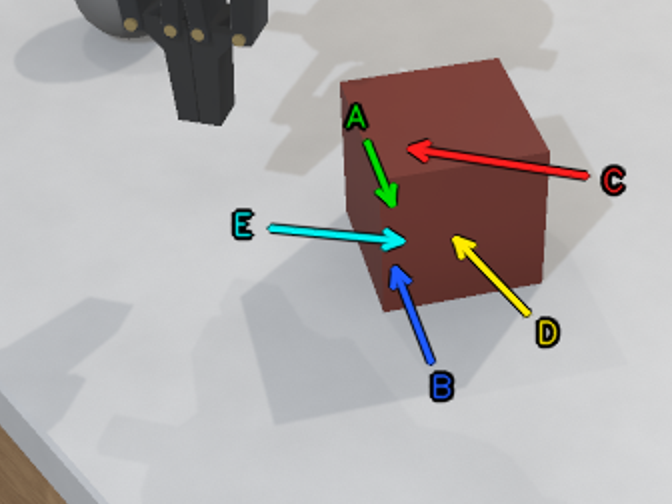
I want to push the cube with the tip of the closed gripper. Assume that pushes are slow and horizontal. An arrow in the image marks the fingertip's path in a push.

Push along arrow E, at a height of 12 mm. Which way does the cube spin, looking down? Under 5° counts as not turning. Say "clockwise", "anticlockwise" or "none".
anticlockwise
